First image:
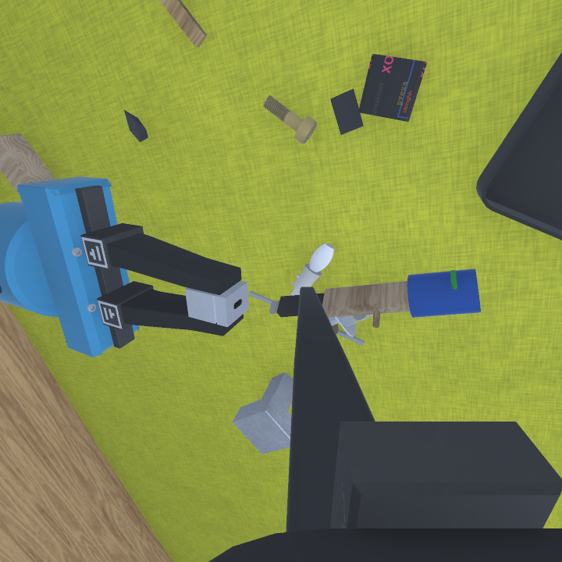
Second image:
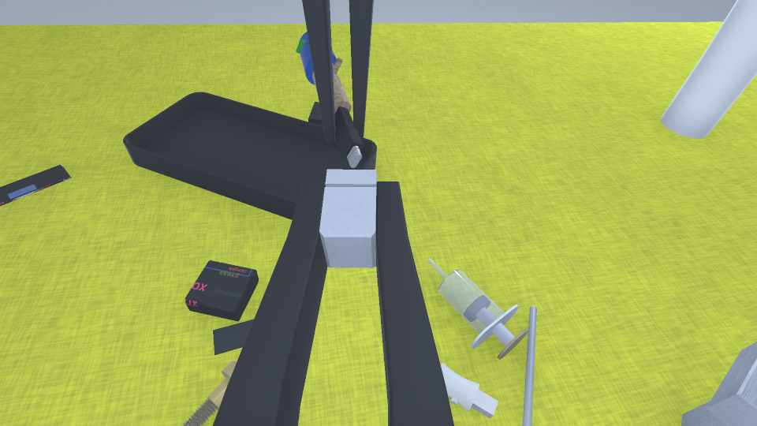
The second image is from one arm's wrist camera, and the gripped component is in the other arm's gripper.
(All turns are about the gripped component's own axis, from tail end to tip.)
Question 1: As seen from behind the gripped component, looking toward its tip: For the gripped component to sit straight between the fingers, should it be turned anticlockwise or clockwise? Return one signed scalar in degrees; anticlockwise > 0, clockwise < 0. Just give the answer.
-31

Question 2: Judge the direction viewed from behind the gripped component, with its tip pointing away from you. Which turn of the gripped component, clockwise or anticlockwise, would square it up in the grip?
Clockwise
